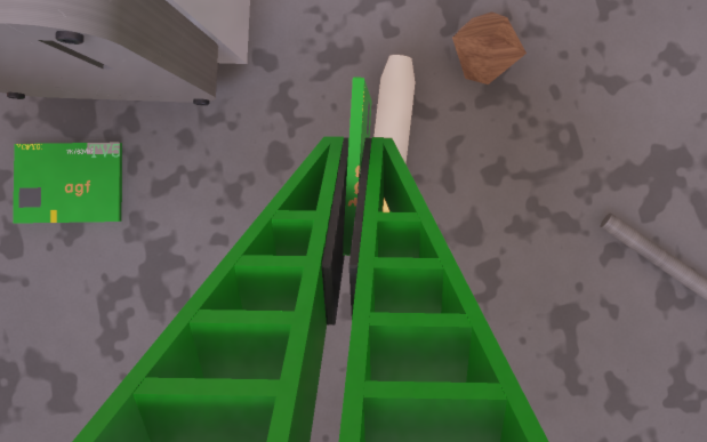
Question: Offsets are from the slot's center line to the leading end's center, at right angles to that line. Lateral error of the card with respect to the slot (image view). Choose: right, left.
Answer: Right
